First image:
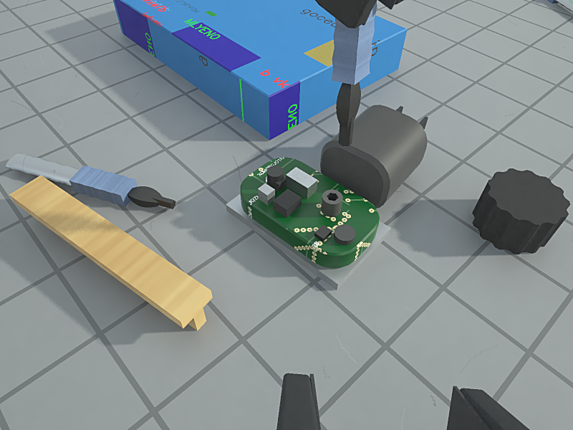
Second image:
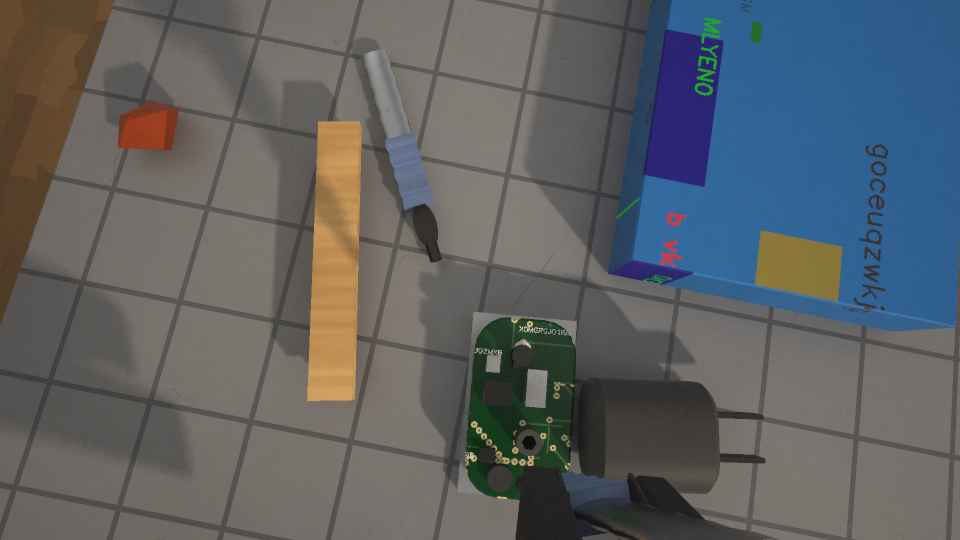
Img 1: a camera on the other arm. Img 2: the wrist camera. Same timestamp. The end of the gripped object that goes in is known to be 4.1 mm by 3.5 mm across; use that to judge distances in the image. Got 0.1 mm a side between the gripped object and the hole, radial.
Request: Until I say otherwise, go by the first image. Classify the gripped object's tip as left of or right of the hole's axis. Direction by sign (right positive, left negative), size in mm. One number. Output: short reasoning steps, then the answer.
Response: Tip at [345, 143], hole at [332, 196]
Gap along the axis ≈ 30.4 mm
Pushed straight in, it lands at [335, 211]
Its miss has a component of 4.5 px right
Scale that way ≈ 2.81 px/mm
Offset = 4.5 / 2.81 = 1.6 mm
=> 1.6
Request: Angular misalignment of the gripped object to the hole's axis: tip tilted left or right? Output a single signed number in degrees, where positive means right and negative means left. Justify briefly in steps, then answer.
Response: Tip at [345, 143]
20 mm back along its center line: [350, 76]
If it were straight, that would be at [354, 83]
The difference has a component of 4.3 px left
At about 3.75 px/mm, that's 4.3 / 3.75 = 1.1 mm
Its back end leans asin(1.1 / 20) = 3° that way, so its tip points right
=> 3
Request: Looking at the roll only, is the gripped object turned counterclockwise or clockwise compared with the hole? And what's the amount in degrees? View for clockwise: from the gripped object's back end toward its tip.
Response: 10° counterclockwise
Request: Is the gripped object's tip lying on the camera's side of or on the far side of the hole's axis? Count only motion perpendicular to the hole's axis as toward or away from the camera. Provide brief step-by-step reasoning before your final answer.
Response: Tip at [345, 143], hole at [332, 196]
Gap along the axis ≈ 30.4 mm
Pushed straight in, it lands at [335, 211]
Its miss has a component of 14.1 px towards the camera
Scale that way ≈ 2.03 px/mm
Offset = 14.1 / 2.03 = 6.9 mm
=> Camera's side
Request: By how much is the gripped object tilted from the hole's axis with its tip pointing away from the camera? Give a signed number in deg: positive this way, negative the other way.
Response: -12
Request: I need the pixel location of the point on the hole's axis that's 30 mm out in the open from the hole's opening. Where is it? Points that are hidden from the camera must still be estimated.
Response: [341, 129]
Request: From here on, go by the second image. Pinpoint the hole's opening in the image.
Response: [529, 442]
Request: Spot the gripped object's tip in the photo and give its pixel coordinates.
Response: [522, 484]
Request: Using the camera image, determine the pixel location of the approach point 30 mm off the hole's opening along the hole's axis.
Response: [546, 463]
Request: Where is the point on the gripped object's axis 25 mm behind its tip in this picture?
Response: [558, 496]
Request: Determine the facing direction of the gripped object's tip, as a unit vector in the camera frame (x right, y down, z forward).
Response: [-0.19, 0.30, 0.94]
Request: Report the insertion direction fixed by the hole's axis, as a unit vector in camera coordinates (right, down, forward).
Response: [-0.04, 0.16, 0.99]
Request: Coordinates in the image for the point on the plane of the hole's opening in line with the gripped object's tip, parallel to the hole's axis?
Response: [510, 459]
